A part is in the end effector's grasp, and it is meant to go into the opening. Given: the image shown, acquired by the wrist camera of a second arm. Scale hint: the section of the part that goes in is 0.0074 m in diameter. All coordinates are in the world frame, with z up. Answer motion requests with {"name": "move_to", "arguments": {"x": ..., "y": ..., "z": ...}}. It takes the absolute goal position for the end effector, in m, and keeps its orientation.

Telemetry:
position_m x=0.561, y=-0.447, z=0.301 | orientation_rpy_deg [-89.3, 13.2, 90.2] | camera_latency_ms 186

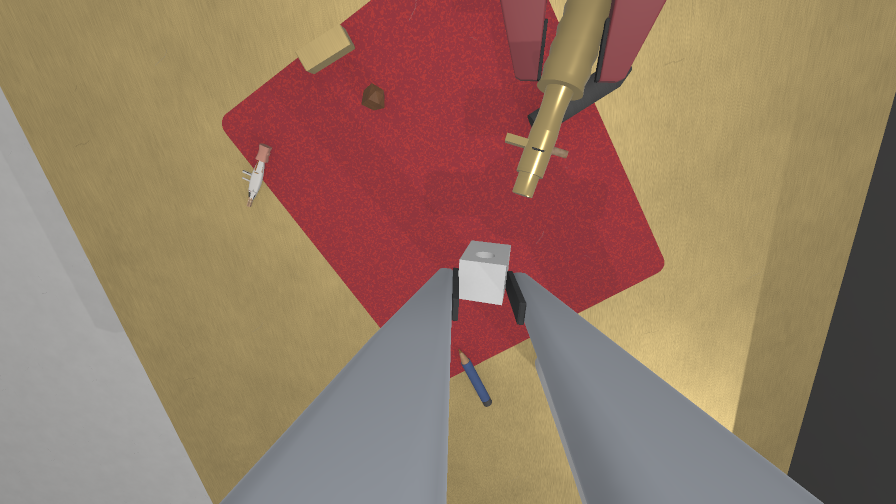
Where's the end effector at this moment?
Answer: x=0.561, y=-0.447, z=0.301
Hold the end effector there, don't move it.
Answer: {"name": "move_to", "arguments": {"x": 0.561, "y": -0.447, "z": 0.301}}
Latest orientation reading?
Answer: [-89.3, 13.2, 90.2]
